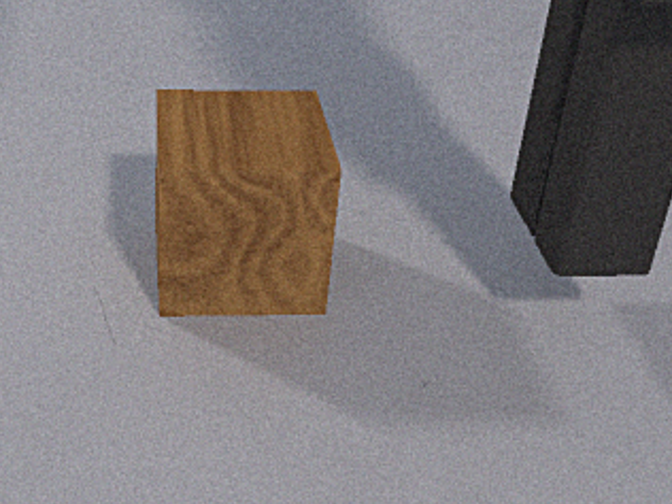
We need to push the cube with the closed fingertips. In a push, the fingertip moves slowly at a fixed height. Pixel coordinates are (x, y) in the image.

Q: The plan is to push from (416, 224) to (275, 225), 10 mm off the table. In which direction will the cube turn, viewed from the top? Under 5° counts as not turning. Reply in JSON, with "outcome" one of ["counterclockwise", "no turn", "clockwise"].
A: {"outcome": "no turn"}
